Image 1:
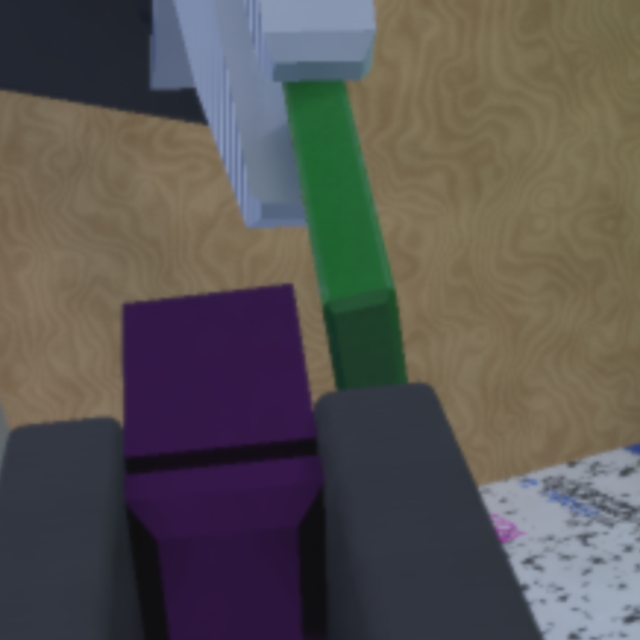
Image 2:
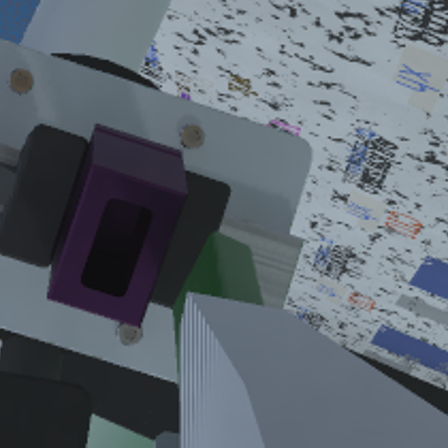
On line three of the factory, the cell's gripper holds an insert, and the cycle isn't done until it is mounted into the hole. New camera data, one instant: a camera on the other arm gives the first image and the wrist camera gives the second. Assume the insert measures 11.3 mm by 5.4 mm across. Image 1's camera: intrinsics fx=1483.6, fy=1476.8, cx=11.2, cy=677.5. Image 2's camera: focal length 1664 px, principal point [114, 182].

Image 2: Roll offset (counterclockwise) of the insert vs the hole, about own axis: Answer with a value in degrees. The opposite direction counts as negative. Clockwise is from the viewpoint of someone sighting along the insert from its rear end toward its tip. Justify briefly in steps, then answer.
Across its tip, its midline runs from [196, 271] to [226, 284]
Matched to the hole, that would run from [196, 273] to [226, 283]
So it's rolled about 7° clockwise
Final answer: -7
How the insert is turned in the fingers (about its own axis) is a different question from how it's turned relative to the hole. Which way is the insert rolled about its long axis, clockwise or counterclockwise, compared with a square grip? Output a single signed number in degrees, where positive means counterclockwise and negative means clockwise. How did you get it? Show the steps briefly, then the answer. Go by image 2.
Across its tip, its midline runs from [196, 271] to [226, 284]
Square in the fingers, that would run from [195, 275] to [227, 281]
So it's rolled about 14° clockwise
Final answer: -14
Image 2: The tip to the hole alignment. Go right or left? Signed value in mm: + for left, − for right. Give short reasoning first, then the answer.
Tip at [211, 278], hole at [116, 248]
Gap along the axis ≈ 3.1 mm
Pushed straight in, it lands at [210, 270]
Its miss has a component of 92.2 px right
Scale that way ≈ 8.28 px/mm
Offset = 92.2 / 8.28 = 11.1 mm
Final answer: 11.1
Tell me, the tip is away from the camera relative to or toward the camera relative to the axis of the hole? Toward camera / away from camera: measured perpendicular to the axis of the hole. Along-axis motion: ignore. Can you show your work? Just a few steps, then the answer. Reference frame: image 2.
Image 2: tip at [211, 278], hole at [116, 248]
Image 1: tip at [368, 362], hole at [215, 393]
Let g be the gap along the axis, d the offset away from image 2's camera, and s the offset to the right in image 2
s ≈ 11.1 mm
In image 2 it looks 3.3 mm out along the axis: 0.29 g + 0.95 d - 0.09 s = 3.3
In image 1 it looks 1.1 mm out along the axis: 0.59 g + 0.75 d - 0.31 s = 1.1
Solving: g = 3.2 mm, d = 3.6 mm
Final answer: Away
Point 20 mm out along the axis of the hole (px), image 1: [203, 251]
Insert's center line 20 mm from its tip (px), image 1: [340, 225]
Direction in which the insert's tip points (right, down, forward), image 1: [-0.04, 0.73, -0.68]
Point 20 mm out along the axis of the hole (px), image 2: [115, 302]
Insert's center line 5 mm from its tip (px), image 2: [213, 291]
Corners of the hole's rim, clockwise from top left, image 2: [108, 195], [155, 210], [124, 299], [78, 284]
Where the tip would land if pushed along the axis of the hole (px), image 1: [373, 386]
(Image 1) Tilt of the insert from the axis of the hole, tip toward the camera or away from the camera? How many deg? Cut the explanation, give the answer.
0°
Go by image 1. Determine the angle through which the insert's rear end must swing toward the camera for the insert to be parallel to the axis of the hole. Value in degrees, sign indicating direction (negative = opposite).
0
